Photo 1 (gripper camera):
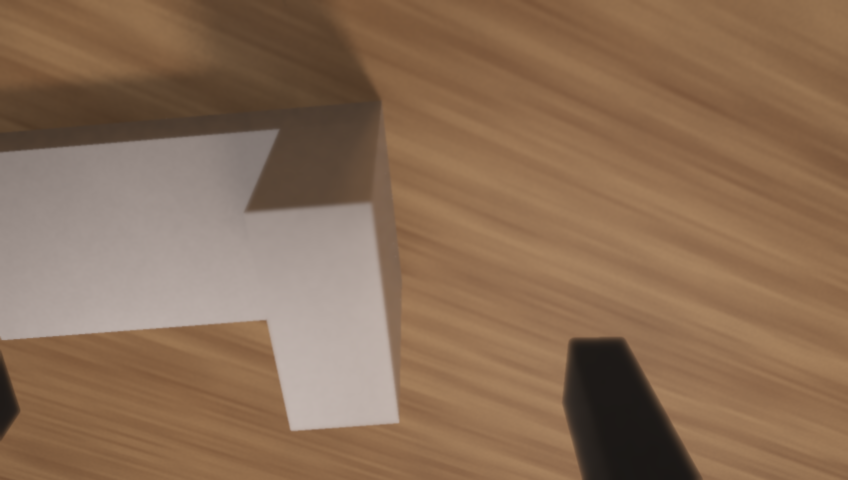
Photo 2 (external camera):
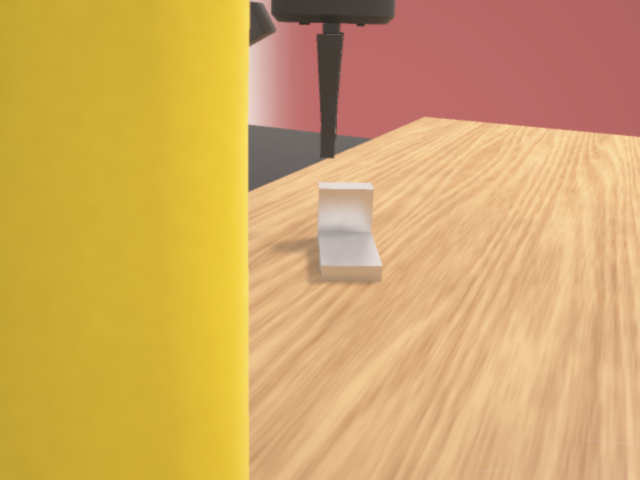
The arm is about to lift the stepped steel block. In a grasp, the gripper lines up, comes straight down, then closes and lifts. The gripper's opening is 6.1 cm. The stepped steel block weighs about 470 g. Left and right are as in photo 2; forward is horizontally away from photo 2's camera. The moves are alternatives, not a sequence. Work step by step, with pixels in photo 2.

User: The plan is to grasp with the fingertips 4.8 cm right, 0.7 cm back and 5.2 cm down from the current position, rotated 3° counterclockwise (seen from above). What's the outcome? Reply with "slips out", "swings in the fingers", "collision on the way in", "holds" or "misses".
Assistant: Open fingertips: [386, 206] and [396, 233]
Their height above the table: 2.2 cm
Way in: clear.
Between the pads: nothing. They close 1.0 cm to the side of it.
Answer: misses

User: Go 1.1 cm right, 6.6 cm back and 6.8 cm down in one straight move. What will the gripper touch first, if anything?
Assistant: Path of the gripper's tip: [329, 147] to [344, 271]
Height above the table: 7.3 cm to 0.5 cm
After 4.1 cm, a finger hits the stepped steel block at [329, 184].
Answer: The stepped steel block
